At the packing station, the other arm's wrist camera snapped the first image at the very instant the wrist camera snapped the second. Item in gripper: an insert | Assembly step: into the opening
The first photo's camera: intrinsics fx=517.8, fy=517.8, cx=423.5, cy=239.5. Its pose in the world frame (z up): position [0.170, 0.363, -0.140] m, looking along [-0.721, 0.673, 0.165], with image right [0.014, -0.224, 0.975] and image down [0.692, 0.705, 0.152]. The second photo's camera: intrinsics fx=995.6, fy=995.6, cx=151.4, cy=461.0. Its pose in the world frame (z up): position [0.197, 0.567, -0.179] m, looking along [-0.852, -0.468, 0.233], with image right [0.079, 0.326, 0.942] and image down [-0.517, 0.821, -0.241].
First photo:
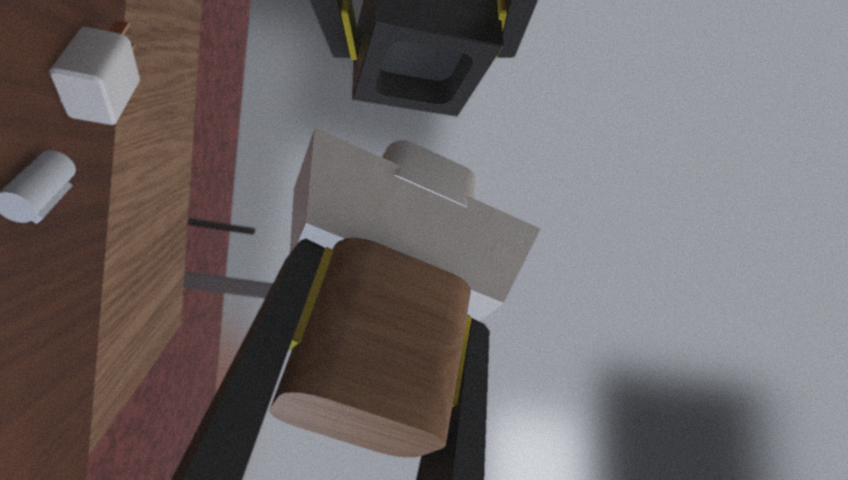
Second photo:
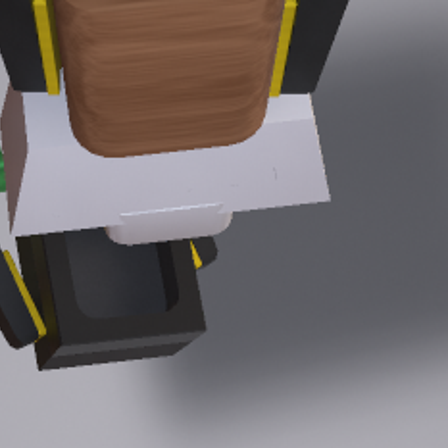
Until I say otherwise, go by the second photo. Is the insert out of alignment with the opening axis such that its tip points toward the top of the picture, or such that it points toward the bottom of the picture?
Down

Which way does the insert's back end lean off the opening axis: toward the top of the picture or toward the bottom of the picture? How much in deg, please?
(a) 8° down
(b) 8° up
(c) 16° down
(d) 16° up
b

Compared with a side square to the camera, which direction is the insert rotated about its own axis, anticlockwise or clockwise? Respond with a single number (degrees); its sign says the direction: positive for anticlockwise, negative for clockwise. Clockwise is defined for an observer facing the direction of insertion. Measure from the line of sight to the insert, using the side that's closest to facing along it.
+8

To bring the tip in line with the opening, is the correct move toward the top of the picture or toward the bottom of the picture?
Down

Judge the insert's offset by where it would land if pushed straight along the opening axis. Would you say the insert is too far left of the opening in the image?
Yes

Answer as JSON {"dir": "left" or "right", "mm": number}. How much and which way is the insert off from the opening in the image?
{"dir": "left", "mm": 2}

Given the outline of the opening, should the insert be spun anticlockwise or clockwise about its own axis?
Anticlockwise

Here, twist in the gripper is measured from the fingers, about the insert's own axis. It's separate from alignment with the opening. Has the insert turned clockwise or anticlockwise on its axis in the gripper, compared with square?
Anticlockwise

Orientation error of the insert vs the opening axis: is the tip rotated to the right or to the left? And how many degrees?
18° right
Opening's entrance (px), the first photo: (422, 75)
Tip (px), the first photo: (421, 181)
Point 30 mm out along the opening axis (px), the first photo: (424, 171)
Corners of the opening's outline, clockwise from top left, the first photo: (391, 38), (478, 55), (448, 106), (371, 93)
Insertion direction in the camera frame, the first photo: [-0.02, -0.94, 0.34]
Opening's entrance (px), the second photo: (122, 262)
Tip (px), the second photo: (162, 186)
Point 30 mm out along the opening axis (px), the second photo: (166, 211)
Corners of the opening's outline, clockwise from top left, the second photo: (60, 213), (163, 207), (182, 310), (79, 320)
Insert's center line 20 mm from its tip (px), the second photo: (163, 121)
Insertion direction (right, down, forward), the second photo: [-0.31, 0.13, 0.94]
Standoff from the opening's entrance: 35 mm
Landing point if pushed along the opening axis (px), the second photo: (112, 249)
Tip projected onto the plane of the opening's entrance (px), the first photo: (419, 67)
